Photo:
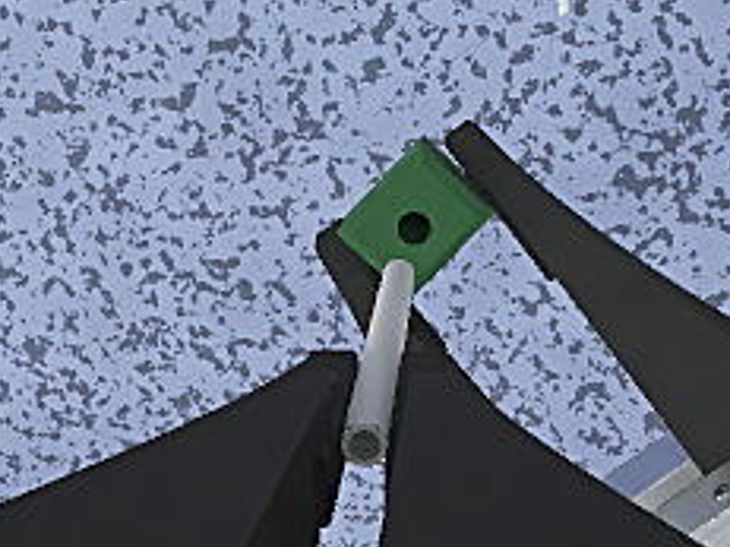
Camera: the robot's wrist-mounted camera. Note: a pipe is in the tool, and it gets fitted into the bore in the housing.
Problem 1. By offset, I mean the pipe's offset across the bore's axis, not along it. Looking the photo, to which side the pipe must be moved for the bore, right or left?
Right
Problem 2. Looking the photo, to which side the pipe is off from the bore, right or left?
Left
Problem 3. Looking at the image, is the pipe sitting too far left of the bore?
Yes
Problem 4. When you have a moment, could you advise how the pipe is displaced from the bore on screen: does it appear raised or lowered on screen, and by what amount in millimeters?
Lowered, 6.4 mm
